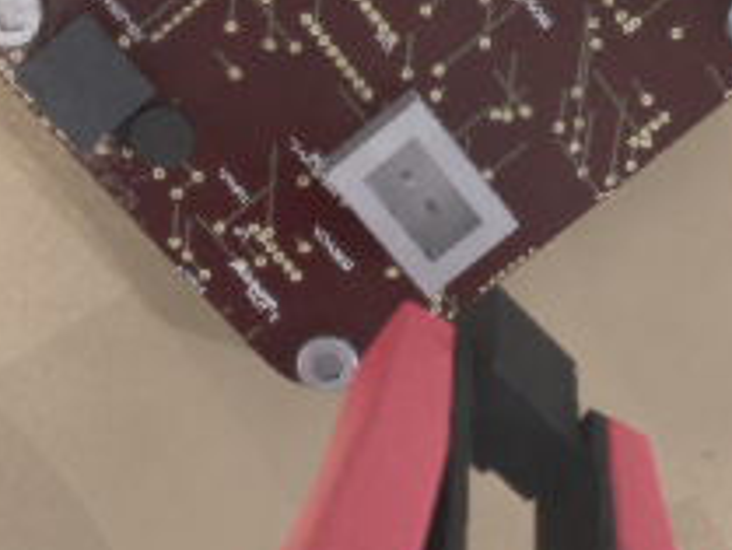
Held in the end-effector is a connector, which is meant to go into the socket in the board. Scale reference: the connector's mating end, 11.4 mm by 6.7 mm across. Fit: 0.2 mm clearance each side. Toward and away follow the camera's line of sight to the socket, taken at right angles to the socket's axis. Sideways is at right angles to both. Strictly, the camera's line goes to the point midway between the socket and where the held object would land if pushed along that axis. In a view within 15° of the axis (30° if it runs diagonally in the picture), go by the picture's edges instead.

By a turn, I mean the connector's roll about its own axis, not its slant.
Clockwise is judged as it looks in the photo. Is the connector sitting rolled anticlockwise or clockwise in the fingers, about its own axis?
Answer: Clockwise
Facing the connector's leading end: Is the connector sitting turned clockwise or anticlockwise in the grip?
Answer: Anticlockwise
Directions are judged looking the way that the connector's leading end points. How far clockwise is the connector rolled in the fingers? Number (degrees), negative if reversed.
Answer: 15
